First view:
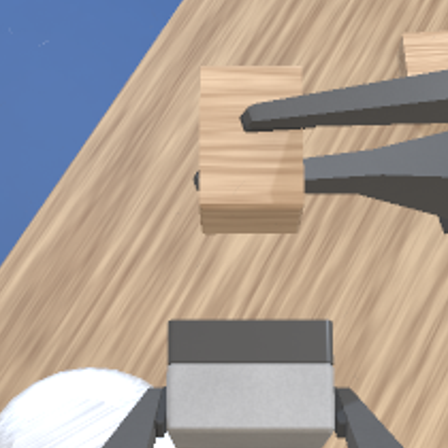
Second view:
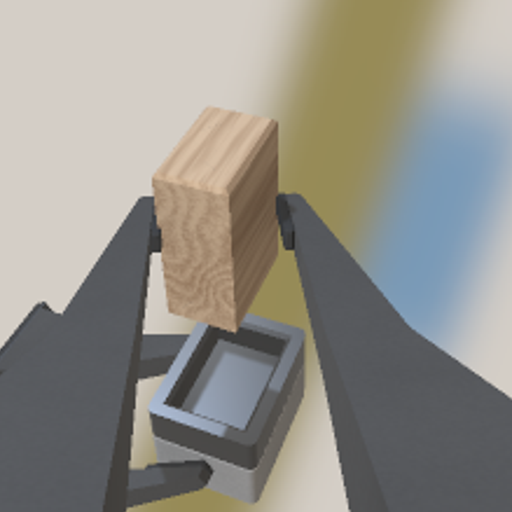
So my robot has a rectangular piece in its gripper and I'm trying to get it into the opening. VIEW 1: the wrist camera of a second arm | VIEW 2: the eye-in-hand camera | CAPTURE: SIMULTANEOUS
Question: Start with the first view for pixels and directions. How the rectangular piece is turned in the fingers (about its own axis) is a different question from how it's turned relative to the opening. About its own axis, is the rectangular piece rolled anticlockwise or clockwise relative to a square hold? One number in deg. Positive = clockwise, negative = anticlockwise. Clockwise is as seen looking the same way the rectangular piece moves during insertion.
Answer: 25
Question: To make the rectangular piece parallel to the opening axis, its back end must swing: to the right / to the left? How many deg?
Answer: 0 degrees
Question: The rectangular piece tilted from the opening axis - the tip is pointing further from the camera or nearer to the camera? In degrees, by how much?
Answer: 0 degrees
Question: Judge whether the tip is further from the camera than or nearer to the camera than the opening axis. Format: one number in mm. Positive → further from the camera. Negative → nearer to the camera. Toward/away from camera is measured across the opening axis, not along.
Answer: 0.5
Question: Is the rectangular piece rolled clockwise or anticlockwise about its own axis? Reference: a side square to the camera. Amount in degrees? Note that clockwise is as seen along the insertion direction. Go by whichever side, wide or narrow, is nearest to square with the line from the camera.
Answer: 1 degree anticlockwise
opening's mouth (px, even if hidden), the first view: [249, 337]
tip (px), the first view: [250, 222]
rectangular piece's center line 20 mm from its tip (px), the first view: [250, 144]
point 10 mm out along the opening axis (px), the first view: [249, 295]
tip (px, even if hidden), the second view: [225, 285]
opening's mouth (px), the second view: [229, 368]
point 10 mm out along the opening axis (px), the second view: [227, 340]
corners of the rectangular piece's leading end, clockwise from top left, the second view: [218, 244], [273, 258], [233, 331], [174, 313]
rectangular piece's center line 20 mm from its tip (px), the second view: [221, 213]
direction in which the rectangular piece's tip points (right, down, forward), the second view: [0.04, 0.77, 0.63]
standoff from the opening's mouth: 28.4 mm
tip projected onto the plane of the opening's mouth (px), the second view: [231, 371]
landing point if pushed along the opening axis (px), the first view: [251, 338]
